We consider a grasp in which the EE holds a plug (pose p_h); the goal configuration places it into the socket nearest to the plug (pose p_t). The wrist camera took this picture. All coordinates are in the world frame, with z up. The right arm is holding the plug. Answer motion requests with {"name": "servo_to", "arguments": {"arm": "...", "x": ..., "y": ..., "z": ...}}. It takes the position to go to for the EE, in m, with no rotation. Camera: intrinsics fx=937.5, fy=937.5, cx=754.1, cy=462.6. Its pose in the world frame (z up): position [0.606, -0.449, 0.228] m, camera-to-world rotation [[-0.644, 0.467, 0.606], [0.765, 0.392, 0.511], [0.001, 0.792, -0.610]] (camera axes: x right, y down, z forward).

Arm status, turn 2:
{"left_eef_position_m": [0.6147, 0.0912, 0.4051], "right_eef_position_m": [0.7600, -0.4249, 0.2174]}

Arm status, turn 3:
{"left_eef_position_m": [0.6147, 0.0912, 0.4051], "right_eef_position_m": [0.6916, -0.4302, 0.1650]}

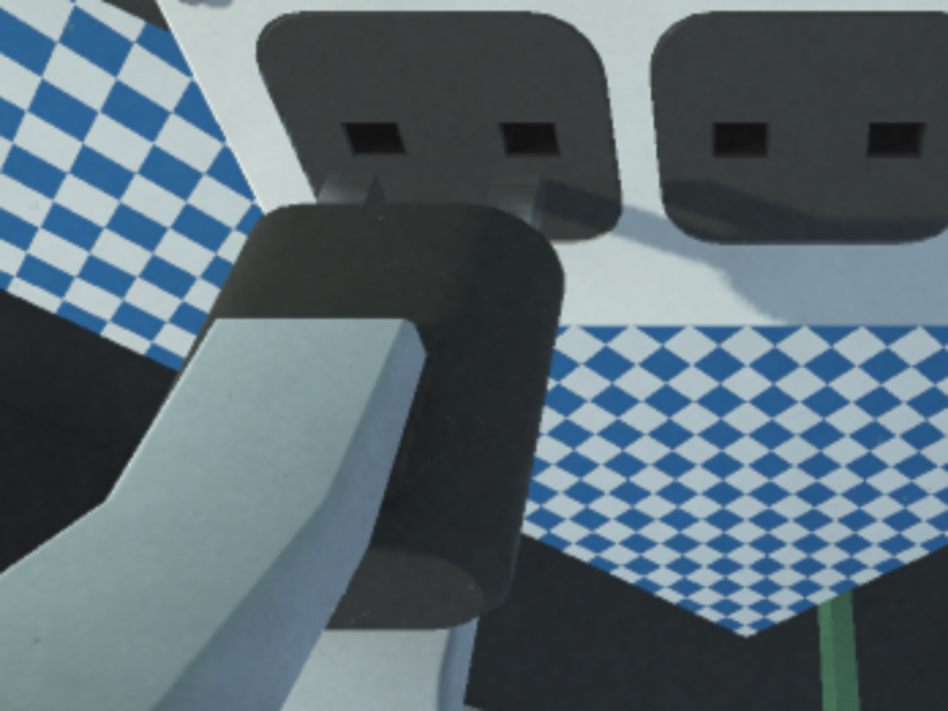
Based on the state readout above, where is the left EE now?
[0.6147, 0.0912, 0.4051]

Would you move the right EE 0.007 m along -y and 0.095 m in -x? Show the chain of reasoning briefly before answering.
Now at [0.6916, -0.4302, 0.1650]
Move by [-0.0950, -0.0070, 0.0000]
x: 0.6916 - 0.0950 = 0.5966
y: -0.4302 - 0.0070 = -0.4372
z: 0.1650 + 0.0000 = 0.1650
=> {"name": "servo_to", "arguments": {"arm": "right", "x": 0.5966, "y": -0.4372, "z": 0.1650}}
